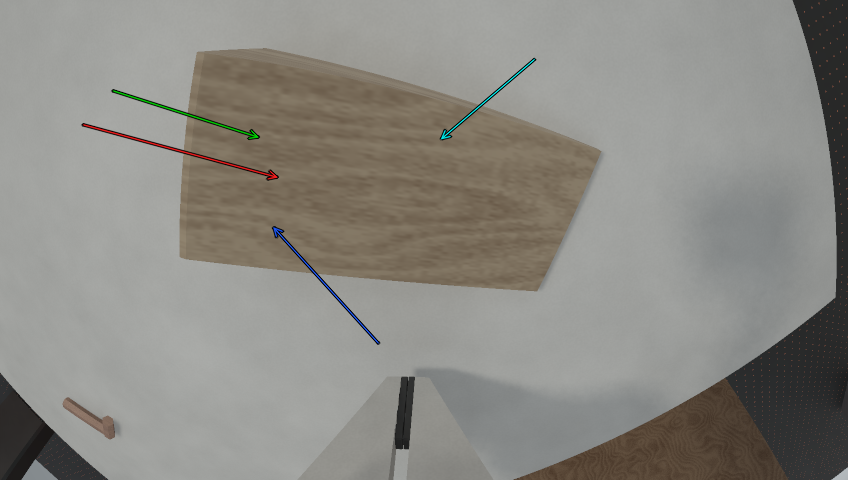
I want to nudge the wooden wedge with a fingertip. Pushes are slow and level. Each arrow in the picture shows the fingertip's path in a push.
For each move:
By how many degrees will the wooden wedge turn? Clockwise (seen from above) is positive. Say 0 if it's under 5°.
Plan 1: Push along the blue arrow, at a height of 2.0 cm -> 12
